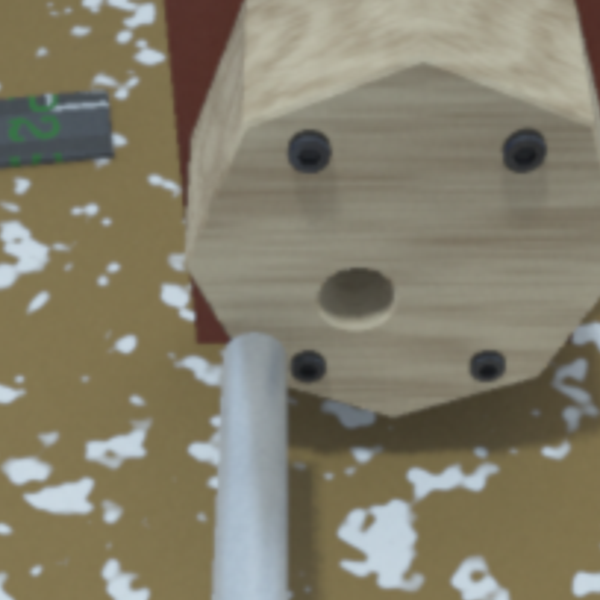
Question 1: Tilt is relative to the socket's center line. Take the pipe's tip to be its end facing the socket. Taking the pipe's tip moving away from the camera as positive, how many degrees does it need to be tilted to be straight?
-7°
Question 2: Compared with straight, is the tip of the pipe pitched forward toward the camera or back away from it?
The tip is pitched back away from the camera.
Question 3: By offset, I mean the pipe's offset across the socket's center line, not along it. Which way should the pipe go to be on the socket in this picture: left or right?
right
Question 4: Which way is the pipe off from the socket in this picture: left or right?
left
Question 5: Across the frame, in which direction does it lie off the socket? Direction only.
left
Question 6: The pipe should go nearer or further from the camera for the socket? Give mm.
Nearer, 5.5 mm.
